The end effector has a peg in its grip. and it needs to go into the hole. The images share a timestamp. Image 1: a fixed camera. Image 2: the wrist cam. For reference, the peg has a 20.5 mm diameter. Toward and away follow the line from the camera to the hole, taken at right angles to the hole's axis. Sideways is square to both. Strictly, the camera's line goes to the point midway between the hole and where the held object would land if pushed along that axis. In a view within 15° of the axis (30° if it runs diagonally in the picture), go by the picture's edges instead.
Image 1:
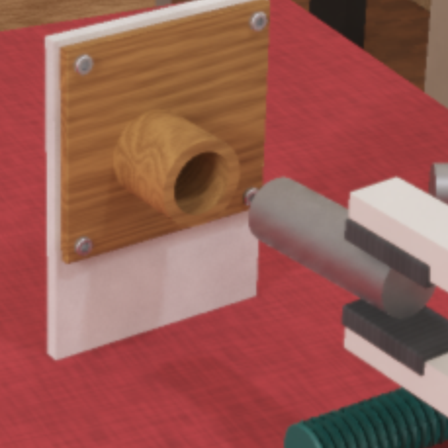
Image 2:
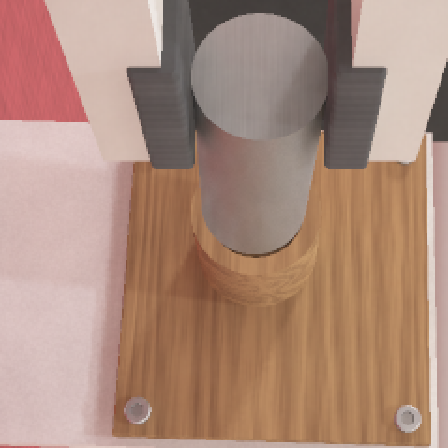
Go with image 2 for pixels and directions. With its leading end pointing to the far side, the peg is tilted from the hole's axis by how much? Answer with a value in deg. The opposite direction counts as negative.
1
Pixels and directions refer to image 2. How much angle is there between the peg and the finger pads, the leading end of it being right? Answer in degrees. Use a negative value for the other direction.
-2
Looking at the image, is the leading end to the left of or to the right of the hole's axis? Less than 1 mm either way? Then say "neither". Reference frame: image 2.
neither
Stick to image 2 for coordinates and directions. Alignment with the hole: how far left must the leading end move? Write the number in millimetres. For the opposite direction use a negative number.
-0.4
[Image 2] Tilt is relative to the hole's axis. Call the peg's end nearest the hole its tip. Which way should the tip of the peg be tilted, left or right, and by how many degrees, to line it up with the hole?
Right, 2 degrees
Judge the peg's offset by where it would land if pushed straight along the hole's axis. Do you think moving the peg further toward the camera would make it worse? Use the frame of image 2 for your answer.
Yes
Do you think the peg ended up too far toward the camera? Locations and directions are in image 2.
Yes
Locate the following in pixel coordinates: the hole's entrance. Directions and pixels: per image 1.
(201, 183)
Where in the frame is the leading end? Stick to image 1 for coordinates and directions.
(275, 209)
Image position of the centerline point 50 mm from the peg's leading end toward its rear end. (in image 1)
(387, 271)
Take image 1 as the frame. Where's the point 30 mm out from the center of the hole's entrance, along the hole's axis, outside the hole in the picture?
(261, 220)
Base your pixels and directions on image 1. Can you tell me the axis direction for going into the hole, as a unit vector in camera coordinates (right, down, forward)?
[-0.51, -0.37, 0.78]
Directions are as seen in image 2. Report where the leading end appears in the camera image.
(253, 203)
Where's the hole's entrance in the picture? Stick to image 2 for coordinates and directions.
(256, 211)
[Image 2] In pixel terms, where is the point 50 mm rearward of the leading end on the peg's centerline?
(259, 101)
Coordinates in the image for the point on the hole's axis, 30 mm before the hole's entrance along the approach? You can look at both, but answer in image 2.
(254, 161)
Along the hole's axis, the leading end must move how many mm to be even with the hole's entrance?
26.9 mm
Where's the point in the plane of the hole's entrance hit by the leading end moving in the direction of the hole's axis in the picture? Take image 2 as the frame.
(255, 244)
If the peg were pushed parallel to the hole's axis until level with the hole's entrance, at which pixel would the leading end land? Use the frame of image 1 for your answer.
(222, 176)
